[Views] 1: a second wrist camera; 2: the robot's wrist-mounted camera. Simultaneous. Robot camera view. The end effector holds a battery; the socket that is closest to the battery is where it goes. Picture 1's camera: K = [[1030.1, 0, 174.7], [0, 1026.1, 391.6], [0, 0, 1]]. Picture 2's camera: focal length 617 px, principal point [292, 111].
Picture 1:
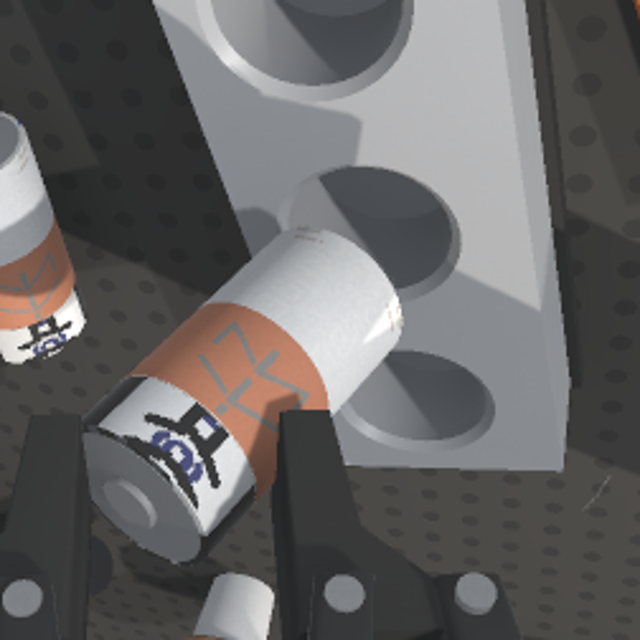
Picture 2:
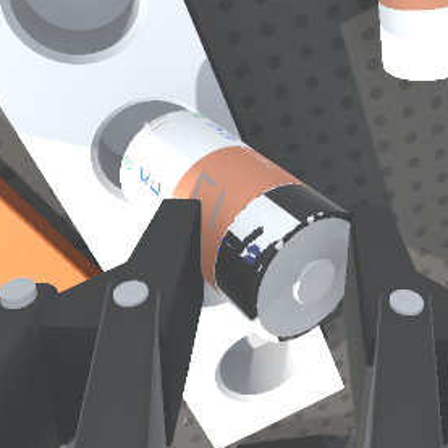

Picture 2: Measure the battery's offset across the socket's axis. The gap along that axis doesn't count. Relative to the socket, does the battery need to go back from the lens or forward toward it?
Back from the lens, 2.5 mm.
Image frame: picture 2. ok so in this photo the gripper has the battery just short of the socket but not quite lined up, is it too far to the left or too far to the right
too far to the right
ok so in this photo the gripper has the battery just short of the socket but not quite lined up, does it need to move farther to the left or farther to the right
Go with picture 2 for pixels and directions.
farther to the left
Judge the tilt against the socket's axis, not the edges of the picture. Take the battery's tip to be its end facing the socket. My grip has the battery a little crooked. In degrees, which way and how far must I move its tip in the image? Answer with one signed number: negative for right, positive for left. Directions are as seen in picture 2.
-22°
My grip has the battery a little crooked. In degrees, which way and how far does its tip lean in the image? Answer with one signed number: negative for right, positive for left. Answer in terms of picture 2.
22°
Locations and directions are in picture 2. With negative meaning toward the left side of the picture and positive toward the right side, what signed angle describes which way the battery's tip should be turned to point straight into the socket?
+22°
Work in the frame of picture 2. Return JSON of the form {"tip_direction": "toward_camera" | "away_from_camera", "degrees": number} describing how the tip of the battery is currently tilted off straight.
{"tip_direction": "toward_camera", "degrees": 3}
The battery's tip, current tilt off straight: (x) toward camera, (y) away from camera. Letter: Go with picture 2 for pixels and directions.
x
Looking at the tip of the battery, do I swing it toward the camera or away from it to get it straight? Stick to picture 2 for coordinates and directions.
Away
